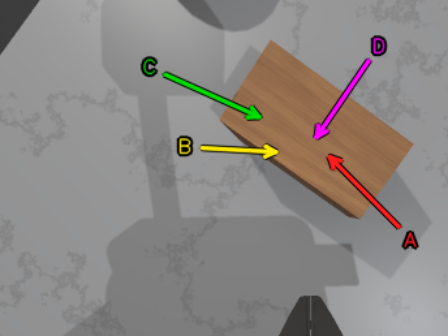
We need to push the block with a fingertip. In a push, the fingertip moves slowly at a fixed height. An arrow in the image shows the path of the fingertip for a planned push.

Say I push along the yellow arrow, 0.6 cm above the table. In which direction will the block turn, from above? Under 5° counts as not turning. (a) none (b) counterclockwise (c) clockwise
c
